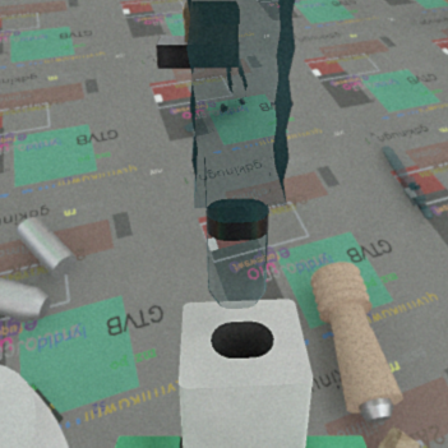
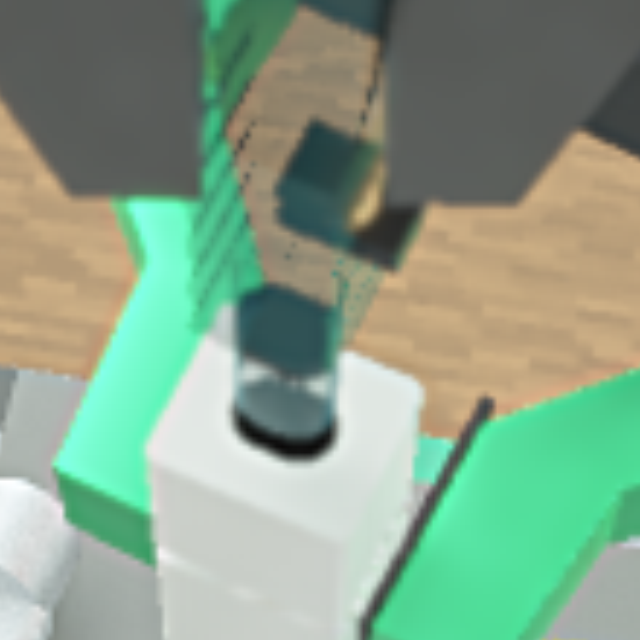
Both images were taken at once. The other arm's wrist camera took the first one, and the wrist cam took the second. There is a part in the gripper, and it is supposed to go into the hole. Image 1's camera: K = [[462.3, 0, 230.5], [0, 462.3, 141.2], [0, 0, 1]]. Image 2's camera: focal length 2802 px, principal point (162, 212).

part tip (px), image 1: (237, 297)
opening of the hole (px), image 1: (242, 339)
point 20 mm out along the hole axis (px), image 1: (245, 185)
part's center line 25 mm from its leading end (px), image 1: (238, 81)
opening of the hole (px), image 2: (284, 420)
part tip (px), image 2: (285, 406)
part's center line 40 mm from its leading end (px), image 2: (294, 66)
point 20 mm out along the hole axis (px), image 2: (286, 275)
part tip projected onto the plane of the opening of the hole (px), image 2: (284, 439)
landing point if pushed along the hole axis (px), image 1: (236, 330)

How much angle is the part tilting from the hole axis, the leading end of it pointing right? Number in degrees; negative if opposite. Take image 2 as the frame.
0

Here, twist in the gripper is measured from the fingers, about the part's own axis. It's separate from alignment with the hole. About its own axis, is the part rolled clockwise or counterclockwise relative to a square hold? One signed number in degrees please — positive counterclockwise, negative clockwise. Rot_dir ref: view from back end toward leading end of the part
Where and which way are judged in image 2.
-24

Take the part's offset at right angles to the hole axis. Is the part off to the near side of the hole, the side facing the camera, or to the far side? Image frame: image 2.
near

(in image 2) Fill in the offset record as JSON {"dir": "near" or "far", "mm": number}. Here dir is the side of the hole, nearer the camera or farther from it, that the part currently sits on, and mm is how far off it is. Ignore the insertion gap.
{"dir": "near", "mm": 1}

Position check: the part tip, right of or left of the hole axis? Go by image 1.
left

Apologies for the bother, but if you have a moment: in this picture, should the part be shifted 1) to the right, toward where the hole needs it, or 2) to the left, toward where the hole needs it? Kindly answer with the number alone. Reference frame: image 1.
1
